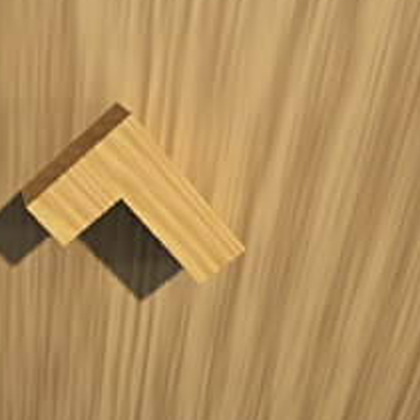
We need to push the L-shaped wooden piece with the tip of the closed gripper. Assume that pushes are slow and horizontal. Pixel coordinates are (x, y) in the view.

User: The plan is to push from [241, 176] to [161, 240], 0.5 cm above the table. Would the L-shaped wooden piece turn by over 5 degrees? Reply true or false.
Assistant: true
